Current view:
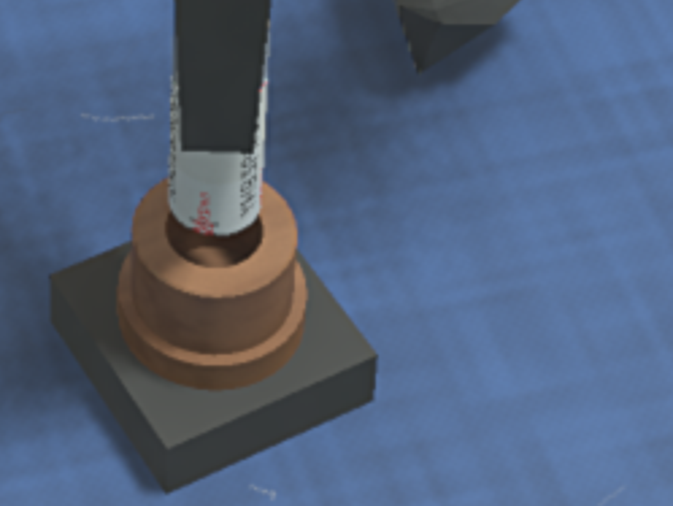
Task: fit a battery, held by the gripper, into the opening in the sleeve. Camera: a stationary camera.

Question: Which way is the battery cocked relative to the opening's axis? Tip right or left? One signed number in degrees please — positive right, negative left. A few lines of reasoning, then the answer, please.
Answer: Tip at (214, 200)
10 mm back along its center line: (216, 157)
If it were straight, that would be at (216, 157)
The difference has a component of 0.0 px right
At about 6.56 px/mm, that's 0.0 / 6.56 = 0.0 mm
Its back end leans asin(0.0 / 10) = 0° that way
=> 0

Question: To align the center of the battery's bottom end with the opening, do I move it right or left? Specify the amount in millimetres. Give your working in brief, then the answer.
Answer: Tip at (214, 200), opening at (214, 229)
Gap along the axis ≈ 7.1 mm
Pushed straight in, it lands at (213, 230)
Its miss has a component of 0.4 px left
Scale that way ≈ 6.42 px/mm
Offset = 0.4 / 6.42 = 0.1 mm
=> 0.1 mm right

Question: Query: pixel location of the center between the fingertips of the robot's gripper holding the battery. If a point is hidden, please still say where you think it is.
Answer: (218, 98)

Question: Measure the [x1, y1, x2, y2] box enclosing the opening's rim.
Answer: [165, 191, 263, 268]

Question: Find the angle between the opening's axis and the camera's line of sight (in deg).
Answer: 40

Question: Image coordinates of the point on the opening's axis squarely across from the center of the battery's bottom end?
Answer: (215, 199)
